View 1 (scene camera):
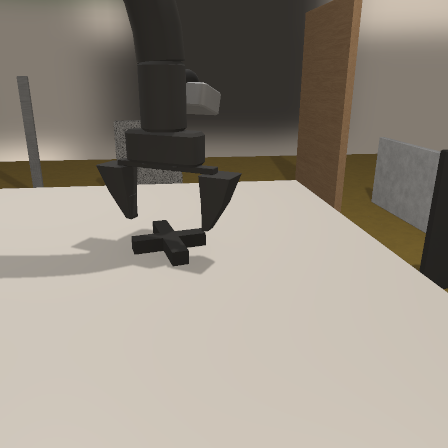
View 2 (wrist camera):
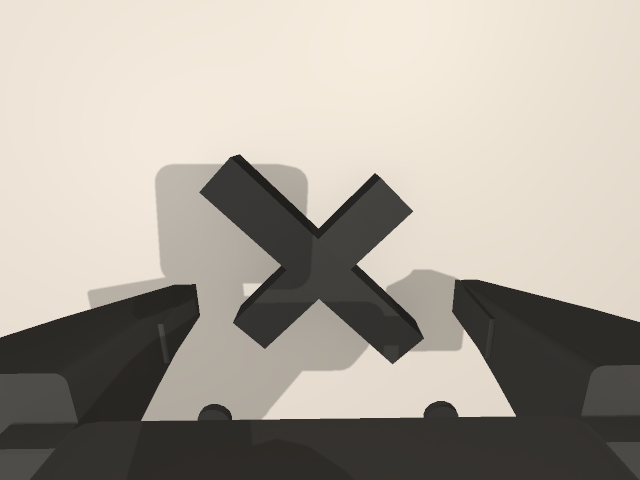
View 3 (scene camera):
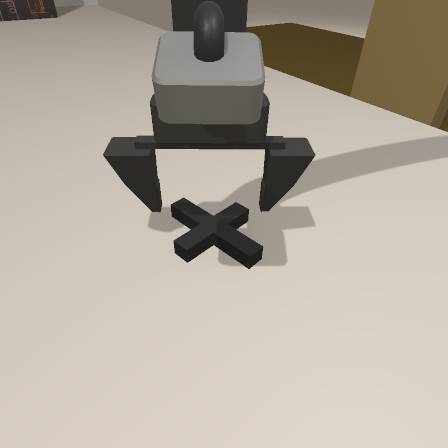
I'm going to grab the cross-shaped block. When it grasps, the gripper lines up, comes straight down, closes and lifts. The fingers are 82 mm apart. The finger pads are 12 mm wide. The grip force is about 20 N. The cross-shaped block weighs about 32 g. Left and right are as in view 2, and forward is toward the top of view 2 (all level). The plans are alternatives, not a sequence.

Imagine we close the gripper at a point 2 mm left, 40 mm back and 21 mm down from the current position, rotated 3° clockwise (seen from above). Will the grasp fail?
Yes.

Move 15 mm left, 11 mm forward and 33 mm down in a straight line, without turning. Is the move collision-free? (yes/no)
no

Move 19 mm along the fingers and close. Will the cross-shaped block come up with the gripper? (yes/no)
yes

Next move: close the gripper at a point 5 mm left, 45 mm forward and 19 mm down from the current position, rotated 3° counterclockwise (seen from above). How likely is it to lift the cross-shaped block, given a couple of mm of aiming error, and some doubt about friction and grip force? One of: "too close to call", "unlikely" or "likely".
unlikely

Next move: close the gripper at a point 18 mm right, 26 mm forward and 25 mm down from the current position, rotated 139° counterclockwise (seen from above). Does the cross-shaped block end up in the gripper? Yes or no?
Yes

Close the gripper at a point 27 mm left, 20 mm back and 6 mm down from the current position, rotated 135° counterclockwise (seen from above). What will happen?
The fingers miss it, and close on air.

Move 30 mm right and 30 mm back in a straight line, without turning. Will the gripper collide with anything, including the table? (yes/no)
no

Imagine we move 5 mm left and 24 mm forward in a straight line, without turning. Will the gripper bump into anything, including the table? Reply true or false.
false

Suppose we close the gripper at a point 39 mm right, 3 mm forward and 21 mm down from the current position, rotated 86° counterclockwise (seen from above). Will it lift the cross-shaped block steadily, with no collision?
No.

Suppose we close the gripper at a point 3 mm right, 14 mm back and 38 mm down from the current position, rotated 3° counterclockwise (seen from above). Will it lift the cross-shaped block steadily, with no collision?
No.
